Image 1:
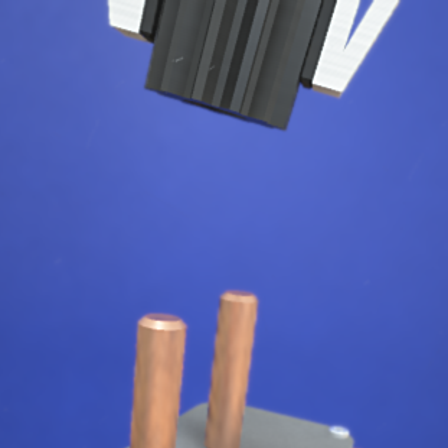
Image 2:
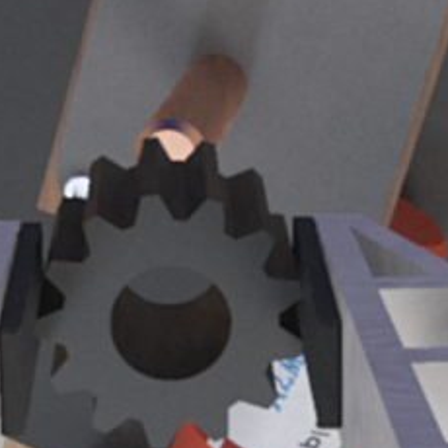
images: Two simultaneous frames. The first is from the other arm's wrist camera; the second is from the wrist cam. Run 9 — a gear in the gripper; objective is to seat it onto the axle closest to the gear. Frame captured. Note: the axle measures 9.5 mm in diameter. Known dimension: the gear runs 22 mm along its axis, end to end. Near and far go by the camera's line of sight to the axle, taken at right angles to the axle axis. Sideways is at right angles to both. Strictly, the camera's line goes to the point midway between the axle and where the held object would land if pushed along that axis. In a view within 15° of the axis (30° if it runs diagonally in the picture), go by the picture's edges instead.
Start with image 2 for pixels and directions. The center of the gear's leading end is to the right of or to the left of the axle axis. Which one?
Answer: Right
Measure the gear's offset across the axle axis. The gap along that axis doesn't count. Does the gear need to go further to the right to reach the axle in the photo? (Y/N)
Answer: N
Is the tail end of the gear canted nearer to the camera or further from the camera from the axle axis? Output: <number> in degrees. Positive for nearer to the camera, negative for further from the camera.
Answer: 5
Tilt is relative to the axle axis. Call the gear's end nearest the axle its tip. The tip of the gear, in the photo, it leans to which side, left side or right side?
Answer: left
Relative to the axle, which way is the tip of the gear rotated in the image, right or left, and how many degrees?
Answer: Left, 9 degrees
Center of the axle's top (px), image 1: [162, 317]
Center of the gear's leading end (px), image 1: [215, 109]
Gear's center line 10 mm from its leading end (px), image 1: [232, 45]
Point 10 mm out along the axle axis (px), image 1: [166, 264]
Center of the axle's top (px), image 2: [169, 157]
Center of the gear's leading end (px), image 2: [169, 252]
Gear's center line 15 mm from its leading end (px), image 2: [170, 300]
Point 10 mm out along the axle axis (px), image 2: [154, 179]
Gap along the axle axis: 36.9 mm
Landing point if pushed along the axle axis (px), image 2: [219, 160]
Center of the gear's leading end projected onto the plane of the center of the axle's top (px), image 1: [195, 321]
